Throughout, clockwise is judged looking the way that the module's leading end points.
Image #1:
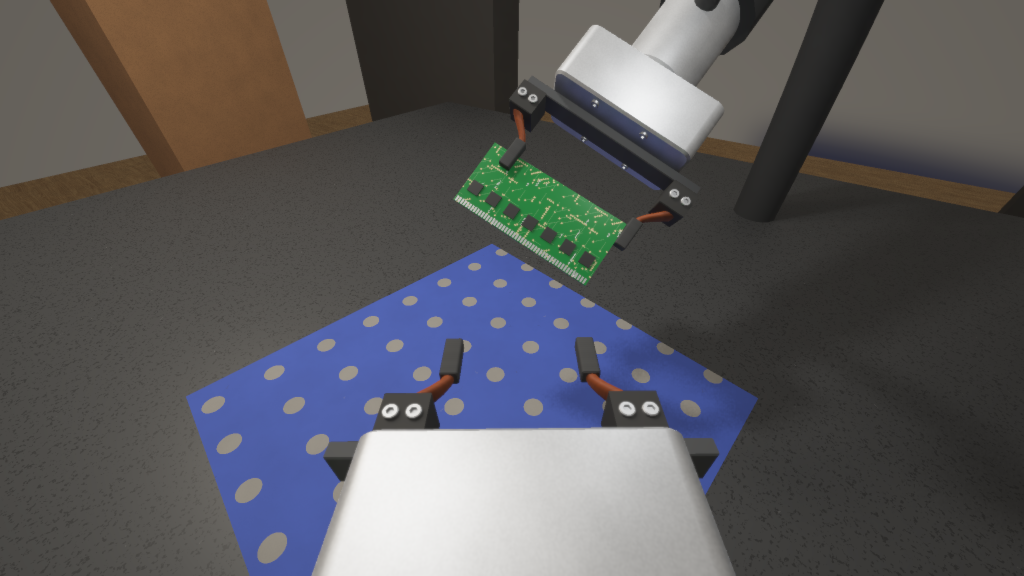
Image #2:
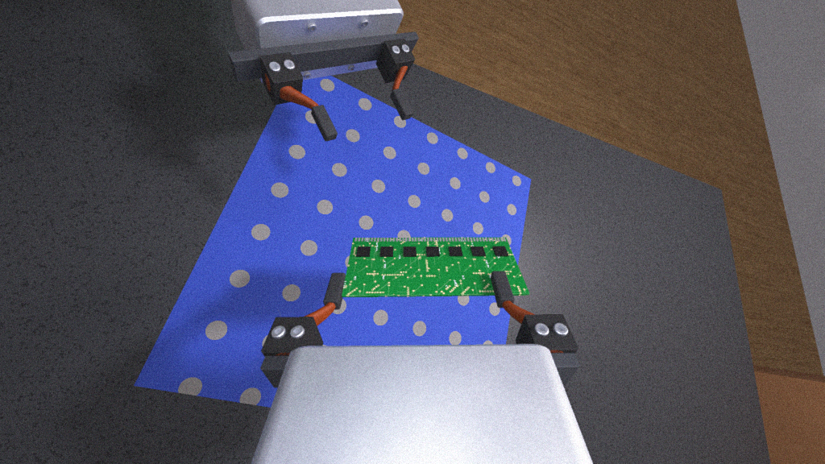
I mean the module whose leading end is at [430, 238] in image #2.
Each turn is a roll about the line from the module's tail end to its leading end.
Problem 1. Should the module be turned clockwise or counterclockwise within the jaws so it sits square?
Counterclockwise
